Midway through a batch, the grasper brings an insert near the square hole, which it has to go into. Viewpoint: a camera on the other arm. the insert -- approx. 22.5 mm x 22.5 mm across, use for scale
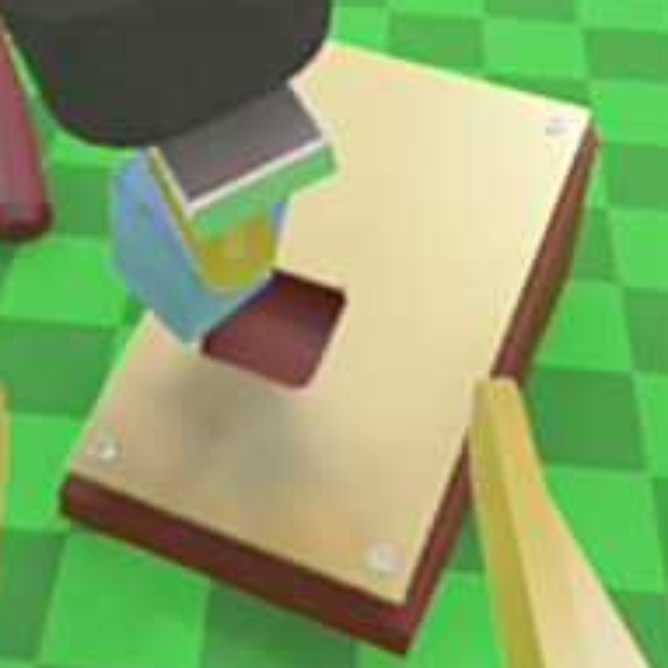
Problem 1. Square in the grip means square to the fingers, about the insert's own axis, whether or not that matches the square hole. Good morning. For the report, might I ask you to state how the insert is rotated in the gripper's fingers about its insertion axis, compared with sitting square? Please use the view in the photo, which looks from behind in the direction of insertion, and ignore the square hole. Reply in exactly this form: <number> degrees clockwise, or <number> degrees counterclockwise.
20 degrees counterclockwise
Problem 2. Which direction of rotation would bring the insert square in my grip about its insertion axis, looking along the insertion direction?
Clockwise
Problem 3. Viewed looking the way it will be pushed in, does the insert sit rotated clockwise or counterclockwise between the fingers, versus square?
counterclockwise
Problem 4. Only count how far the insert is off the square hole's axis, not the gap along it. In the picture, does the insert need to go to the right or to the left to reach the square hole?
It needs to go to the right.
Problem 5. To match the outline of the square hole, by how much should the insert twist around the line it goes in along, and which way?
Anticlockwise, 23°.
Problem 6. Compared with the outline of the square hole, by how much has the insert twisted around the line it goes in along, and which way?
Clockwise, 23°.
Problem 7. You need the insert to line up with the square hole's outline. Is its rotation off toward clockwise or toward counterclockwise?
It's off toward clockwise.
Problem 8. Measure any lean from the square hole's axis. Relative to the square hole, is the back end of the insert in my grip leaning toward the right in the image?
Yes
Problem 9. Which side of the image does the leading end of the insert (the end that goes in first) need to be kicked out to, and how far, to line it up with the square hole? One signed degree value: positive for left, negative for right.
-10°
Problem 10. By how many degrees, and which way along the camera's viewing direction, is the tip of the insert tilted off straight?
8° away from the camera
